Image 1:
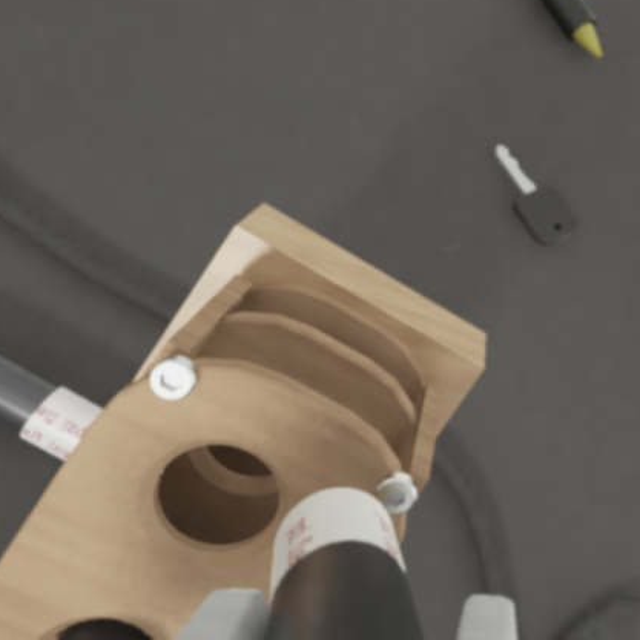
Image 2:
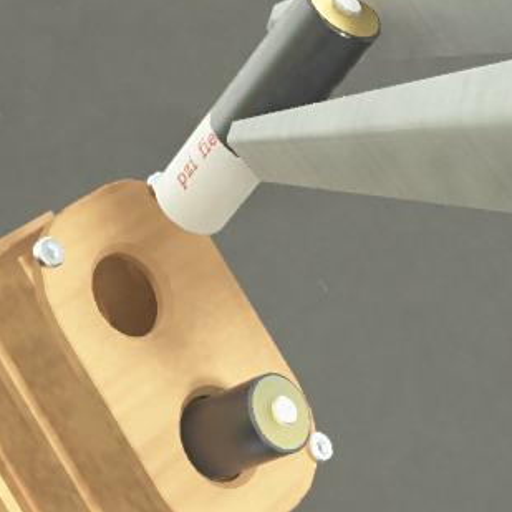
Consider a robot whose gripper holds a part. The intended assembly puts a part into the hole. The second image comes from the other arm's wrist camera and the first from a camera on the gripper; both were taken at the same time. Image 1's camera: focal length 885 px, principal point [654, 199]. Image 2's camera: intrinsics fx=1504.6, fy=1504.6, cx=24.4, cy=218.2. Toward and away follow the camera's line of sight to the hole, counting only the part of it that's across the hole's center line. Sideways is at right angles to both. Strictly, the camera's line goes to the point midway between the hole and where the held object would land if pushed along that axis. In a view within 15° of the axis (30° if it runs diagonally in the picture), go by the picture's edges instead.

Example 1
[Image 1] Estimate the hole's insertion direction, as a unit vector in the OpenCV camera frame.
[-0.17, -0.20, 0.97]

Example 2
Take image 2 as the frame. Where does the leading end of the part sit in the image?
[189, 204]

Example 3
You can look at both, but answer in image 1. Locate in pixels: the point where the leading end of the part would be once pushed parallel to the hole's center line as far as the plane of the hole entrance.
[346, 507]

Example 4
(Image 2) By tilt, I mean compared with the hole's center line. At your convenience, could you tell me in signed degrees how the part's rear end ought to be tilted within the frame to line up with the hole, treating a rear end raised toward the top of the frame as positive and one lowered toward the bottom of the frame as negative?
-17°

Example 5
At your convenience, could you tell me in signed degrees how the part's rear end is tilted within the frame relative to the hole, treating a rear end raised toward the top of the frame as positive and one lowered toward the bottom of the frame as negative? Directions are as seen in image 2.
+17°

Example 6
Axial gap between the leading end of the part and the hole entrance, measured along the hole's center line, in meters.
0.009 m

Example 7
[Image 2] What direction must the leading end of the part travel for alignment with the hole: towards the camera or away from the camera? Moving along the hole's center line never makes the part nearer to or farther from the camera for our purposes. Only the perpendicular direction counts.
Towards

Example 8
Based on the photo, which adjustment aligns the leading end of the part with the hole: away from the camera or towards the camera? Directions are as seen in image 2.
Towards

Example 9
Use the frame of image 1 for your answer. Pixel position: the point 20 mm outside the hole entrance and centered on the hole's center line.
[157, 600]

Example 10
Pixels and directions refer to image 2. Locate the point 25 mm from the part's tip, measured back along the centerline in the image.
[261, 112]

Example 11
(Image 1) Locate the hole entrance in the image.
[213, 504]

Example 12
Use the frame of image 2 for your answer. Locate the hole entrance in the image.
[133, 291]

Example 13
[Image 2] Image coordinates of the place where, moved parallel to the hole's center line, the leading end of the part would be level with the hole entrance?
[159, 222]

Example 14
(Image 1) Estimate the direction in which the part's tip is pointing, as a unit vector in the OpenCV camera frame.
[-0.37, 0.01, 0.93]

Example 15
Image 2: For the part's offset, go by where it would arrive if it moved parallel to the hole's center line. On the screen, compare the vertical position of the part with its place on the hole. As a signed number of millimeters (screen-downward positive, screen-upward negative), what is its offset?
-9 mm

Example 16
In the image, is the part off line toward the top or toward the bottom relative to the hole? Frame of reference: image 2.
Toward the top

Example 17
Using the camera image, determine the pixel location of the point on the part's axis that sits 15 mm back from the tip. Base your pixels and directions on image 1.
[339, 589]

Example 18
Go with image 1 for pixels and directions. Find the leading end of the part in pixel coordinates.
[334, 543]

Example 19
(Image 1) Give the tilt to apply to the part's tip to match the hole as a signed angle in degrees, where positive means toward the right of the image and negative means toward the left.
+6°

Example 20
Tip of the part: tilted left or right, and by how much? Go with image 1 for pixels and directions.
Left by 6°
